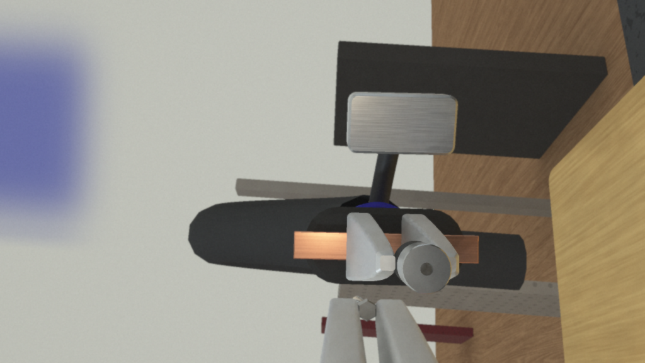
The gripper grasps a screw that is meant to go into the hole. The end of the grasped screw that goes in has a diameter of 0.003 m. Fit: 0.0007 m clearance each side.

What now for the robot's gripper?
Swing the screw's tail end 5° to the left, pivoting on its leading end. Move the screw 0.025 m to the right and 0.006 m toward the top of the picture. Then slide it straight in.
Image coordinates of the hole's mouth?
(426, 269)
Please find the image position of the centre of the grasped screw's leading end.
(356, 301)
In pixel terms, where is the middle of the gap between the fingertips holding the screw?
(366, 310)
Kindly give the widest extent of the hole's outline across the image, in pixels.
13 px
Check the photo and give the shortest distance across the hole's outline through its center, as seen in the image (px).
13 px
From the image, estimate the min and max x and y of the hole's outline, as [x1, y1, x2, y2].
[420, 262, 433, 275]
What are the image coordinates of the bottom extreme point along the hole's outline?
(426, 275)
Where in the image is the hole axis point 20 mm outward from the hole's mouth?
(439, 275)
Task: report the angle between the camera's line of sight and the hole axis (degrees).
12°
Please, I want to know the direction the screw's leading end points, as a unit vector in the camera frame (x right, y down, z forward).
[-0.08, 0.09, 0.99]
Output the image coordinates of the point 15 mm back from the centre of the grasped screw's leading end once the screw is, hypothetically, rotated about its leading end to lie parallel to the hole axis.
(360, 310)
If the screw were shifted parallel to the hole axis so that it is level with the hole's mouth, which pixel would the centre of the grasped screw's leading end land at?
(351, 287)
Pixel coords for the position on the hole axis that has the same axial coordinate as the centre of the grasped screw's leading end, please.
(445, 279)
